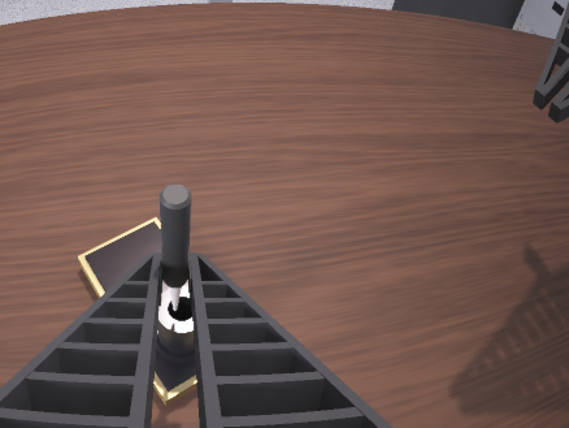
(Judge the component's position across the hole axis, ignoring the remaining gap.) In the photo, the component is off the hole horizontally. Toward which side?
The left side
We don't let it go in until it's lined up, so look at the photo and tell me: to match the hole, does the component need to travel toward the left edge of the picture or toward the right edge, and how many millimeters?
Toward the right edge, 2.6 mm
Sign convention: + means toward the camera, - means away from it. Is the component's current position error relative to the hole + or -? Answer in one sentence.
The error is +.
